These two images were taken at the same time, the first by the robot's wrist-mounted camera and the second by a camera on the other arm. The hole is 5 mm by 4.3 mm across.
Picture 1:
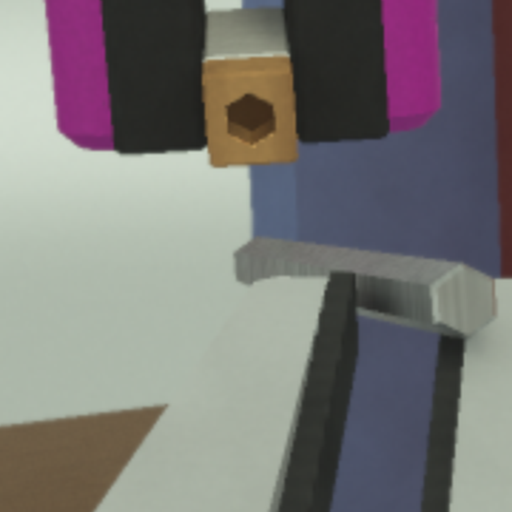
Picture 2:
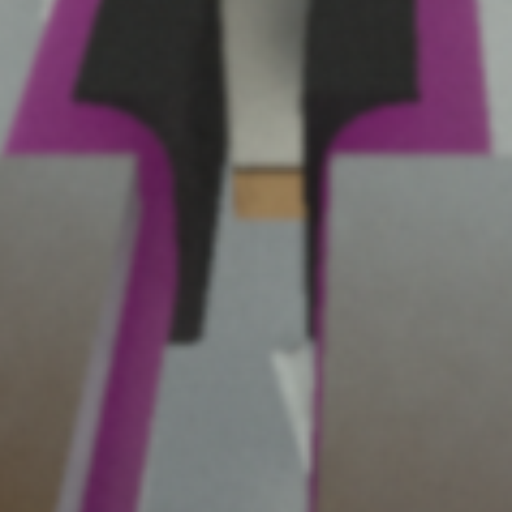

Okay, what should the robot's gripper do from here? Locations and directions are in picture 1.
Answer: Swing the held component's tail end 14° left and 14° toward the bottom of the picture, pivoting on its tip. Move the held component 4.9 mm toward the top of the picture. Then slide it straight in.
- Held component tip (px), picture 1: (257, 263)
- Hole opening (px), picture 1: (250, 119)
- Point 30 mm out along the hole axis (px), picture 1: (254, 212)
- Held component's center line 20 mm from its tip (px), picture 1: (325, 276)
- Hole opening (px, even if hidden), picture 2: (278, 189)
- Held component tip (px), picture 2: (287, 340)
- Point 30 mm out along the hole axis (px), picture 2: (286, 392)
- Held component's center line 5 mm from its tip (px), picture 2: (299, 379)
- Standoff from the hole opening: 27.9 mm
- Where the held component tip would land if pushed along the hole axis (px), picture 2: (280, 153)
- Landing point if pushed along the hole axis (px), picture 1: (253, 171)

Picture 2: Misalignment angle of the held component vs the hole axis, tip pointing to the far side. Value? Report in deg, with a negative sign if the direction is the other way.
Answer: 16

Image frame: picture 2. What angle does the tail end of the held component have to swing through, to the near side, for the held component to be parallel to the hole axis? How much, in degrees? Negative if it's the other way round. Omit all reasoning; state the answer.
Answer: -16
